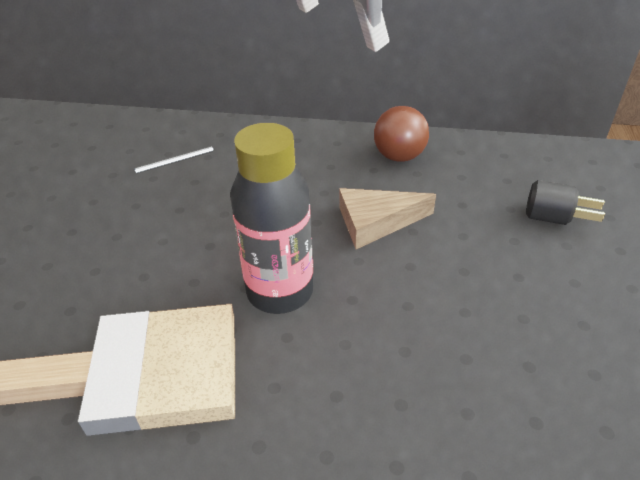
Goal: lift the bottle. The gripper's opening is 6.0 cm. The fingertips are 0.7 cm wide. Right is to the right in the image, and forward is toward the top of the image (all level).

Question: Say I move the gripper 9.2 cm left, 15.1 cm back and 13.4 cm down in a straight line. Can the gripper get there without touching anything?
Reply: No
